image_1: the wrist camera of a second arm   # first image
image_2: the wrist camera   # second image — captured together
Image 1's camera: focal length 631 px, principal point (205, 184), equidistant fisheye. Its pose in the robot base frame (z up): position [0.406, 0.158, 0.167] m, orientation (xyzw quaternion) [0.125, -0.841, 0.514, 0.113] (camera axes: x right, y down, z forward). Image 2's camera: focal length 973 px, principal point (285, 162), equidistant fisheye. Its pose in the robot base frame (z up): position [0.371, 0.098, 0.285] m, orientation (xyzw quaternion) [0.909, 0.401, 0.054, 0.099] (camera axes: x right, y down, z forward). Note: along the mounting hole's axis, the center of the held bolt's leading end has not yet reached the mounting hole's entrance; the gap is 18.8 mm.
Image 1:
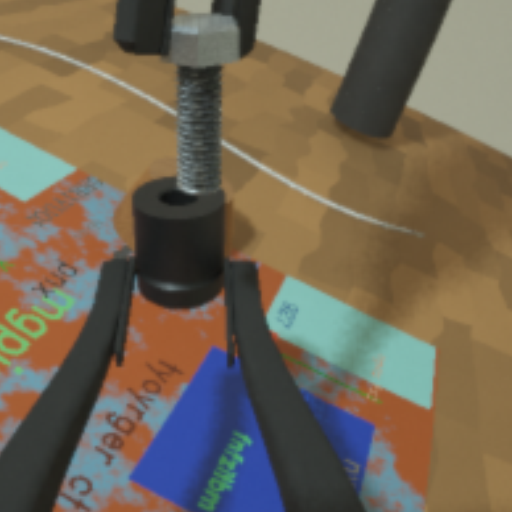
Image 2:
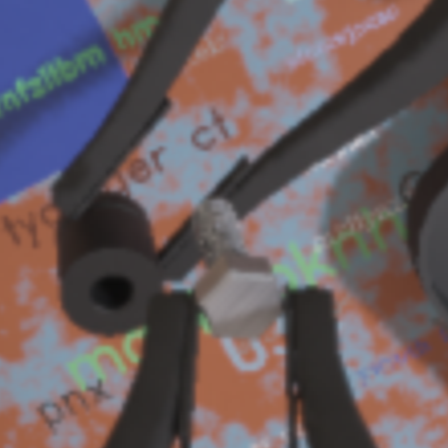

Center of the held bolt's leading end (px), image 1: (199, 185)
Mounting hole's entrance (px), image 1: (178, 196)
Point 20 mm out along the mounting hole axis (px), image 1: (177, 116)
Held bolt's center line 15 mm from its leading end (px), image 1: (199, 105)
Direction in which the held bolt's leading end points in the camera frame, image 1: [0.00, 0.90, 0.44]
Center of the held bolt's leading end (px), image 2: (211, 216)
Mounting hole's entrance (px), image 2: (112, 294)
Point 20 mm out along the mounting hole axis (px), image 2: (121, 352)
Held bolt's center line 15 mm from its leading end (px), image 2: (227, 260)
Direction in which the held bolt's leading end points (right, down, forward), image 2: [-0.23, -0.44, 0.87]
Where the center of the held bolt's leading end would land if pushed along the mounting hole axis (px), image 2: (195, 169)
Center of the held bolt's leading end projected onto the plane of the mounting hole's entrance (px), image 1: (199, 273)
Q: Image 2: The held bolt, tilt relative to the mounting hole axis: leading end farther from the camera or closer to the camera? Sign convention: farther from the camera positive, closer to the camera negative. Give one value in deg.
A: 0
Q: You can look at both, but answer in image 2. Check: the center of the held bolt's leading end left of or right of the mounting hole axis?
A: Right
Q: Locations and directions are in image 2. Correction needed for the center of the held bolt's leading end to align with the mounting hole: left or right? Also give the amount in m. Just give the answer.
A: 0.0221 m left
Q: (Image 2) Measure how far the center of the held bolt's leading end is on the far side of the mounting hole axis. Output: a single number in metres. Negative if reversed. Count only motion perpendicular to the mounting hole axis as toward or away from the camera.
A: -0.0244
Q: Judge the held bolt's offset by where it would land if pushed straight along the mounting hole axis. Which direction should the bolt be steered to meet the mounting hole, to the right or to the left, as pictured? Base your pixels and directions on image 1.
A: It should be steered to the left.
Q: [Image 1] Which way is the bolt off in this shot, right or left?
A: It's off to the right.
